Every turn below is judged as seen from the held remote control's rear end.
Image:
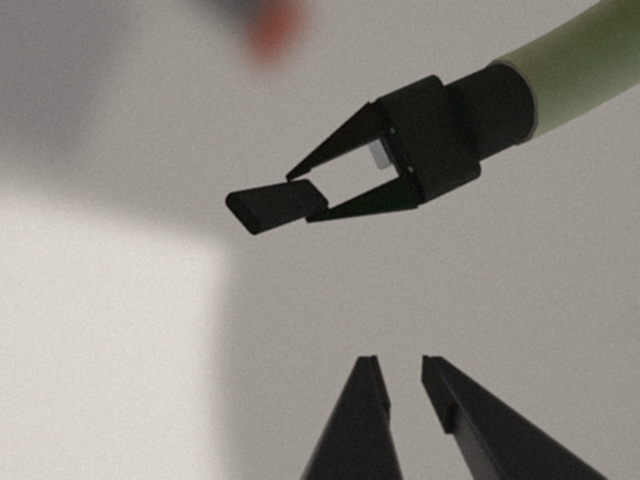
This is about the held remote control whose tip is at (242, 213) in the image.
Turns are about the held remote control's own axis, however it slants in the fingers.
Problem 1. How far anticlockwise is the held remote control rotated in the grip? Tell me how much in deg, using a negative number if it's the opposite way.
-19

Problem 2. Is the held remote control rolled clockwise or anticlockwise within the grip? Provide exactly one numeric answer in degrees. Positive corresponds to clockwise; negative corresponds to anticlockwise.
19
